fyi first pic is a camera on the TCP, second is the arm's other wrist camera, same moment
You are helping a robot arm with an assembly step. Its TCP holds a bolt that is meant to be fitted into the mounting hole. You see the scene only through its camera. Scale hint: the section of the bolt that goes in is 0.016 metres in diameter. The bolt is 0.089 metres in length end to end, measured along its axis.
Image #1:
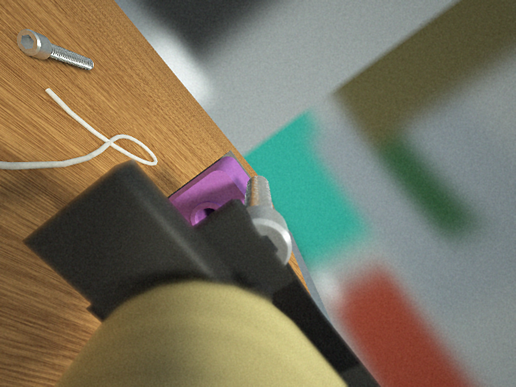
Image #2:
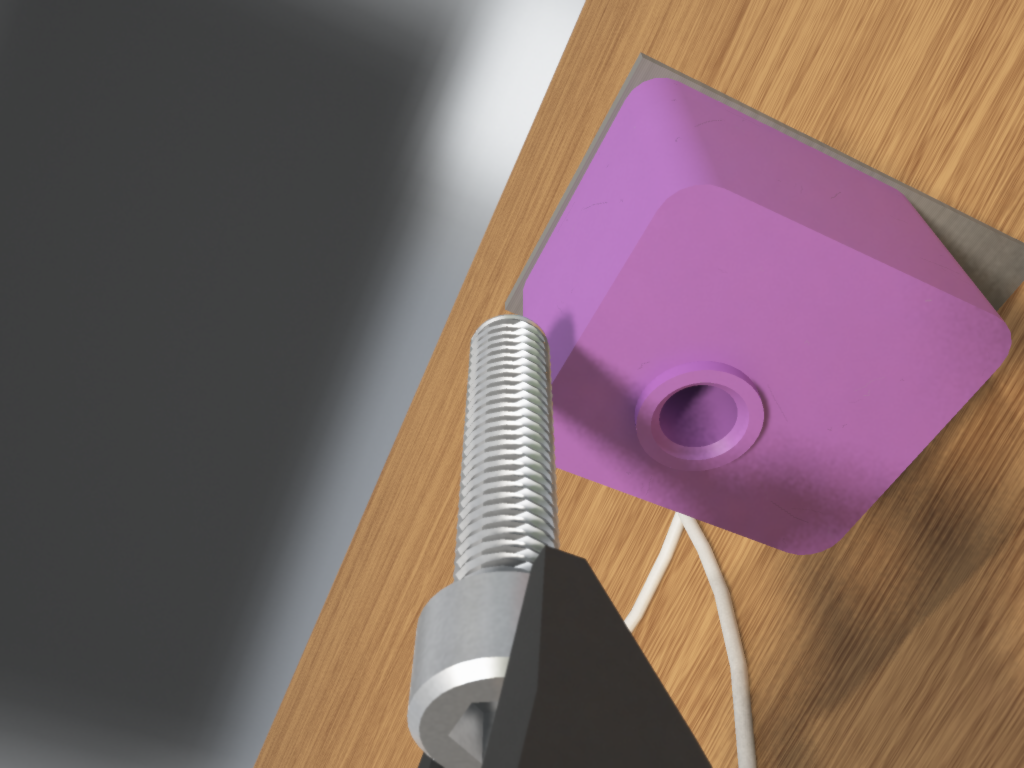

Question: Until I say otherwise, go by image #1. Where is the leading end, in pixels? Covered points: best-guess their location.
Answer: (257, 186)
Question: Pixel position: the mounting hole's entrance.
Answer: (208, 219)
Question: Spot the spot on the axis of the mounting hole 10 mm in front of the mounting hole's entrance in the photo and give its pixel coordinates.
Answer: (206, 225)
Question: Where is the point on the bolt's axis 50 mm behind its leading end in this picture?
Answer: (258, 212)
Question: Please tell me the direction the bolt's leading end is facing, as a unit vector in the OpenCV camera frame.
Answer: [0.00, -0.29, 0.96]
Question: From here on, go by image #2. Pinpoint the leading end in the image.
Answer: (509, 346)
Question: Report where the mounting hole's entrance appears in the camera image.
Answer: (699, 422)
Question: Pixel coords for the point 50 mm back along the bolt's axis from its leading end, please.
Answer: (507, 518)
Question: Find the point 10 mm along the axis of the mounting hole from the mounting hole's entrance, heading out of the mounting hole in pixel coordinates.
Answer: (707, 452)
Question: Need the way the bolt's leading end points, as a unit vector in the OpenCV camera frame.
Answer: [0.00, -0.57, 0.82]
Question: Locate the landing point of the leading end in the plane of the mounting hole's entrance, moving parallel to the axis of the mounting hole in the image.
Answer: (509, 345)
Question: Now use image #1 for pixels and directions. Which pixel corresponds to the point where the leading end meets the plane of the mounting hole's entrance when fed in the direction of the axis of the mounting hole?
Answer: (257, 185)
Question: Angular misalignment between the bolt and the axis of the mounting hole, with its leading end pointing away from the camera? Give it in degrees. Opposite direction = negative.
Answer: 0.2
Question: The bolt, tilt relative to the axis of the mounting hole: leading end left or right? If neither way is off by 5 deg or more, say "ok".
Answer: ok
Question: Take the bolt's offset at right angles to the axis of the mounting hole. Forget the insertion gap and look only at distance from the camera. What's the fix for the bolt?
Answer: Move it away from the camera.
